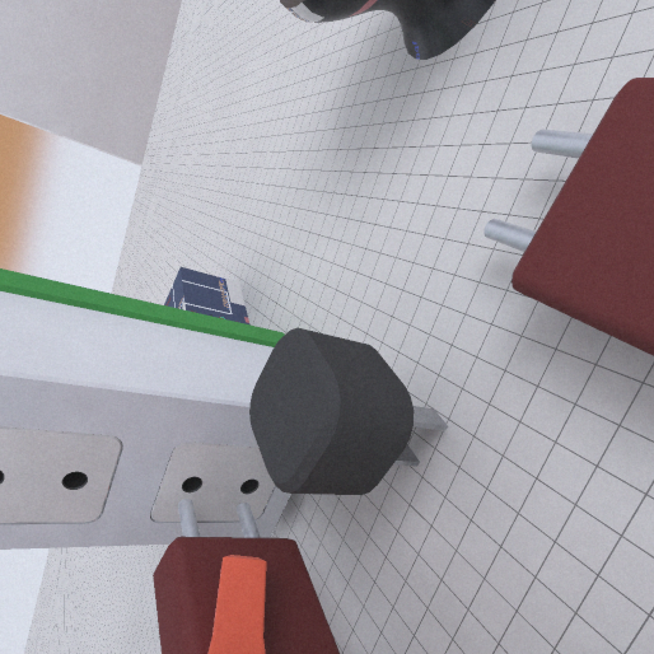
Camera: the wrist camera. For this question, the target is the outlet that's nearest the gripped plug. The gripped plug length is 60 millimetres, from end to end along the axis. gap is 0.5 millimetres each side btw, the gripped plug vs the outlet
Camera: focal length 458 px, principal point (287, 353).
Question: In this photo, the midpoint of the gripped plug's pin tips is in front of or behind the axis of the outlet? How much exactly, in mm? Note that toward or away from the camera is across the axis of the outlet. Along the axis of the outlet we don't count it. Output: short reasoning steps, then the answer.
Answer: Tip at (214, 504), outlet at (221, 485)
Gap along the axis ≈ 3.1 mm
Pushed straight in, it lands at (212, 497)
Its miss has a component of 6.9 px away from the viewer
Scale that way ≈ 2.29 px/mm
Offset = 6.9 / 2.29 = 3.0 mm
So: Behind, 3.0 mm

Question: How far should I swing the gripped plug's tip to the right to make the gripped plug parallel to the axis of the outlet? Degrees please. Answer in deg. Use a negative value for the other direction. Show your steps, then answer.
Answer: Tip at (214, 504)
10 mm back along its center line: (222, 532)
If it were straight, that would be at (223, 529)
The difference has a component of 2.1 px to the left
At about 3.64 px/mm, that's 2.1 / 3.64 = 0.6 mm
Its rear end leans asin(0.6 / 10) = 3° that way, so its tip points to the right
So: -3

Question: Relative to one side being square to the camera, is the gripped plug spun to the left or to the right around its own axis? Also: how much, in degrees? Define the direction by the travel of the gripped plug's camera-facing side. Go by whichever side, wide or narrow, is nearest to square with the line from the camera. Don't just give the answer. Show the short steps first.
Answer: Across its tip, its midline runs from (178, 502) to (248, 506)
Square to the camera, that would run from (176, 516) to (251, 492)
So it's rolled about 32° to the right
So: Right, 32 degrees

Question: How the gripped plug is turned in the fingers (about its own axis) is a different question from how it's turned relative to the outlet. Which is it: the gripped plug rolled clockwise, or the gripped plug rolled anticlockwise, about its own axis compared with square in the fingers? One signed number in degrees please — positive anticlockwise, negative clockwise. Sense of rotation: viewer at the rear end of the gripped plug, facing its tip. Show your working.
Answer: Across its tip, its midline runs from (178, 502) to (248, 506)
Square in the fingers, that would run from (175, 510) to (251, 498)
So it's rolled about 18° clockwise
So: -18

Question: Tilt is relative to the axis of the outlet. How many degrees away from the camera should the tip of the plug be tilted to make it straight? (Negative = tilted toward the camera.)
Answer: 5°

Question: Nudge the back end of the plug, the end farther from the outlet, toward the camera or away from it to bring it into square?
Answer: Toward the camera

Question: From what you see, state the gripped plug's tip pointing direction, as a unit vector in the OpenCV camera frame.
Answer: [-0.33, -0.55, 0.77]
